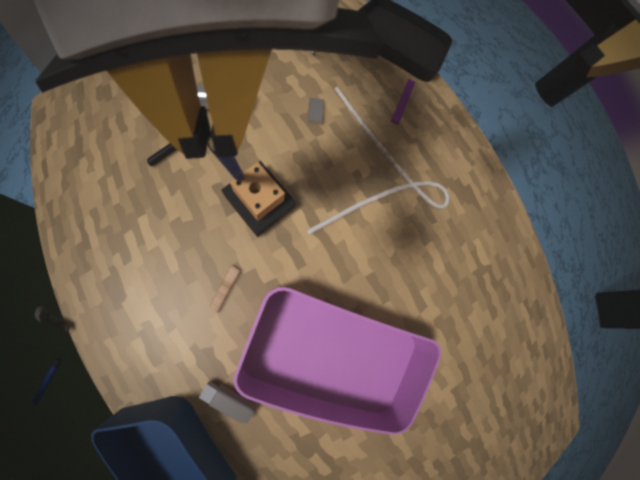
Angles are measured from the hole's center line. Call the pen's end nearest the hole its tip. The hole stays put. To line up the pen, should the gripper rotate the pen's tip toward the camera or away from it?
Rotate the tip 14° toward the camera.
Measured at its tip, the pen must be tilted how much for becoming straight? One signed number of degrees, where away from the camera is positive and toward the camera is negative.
-14°
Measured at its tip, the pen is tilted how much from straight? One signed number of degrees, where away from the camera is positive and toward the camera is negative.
+14°
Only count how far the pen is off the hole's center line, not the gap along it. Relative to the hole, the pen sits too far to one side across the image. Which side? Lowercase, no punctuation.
left
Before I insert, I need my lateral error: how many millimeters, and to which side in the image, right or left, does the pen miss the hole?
10.3 mm, left
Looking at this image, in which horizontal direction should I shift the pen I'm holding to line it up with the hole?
To the right.
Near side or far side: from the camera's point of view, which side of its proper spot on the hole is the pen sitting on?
Far side
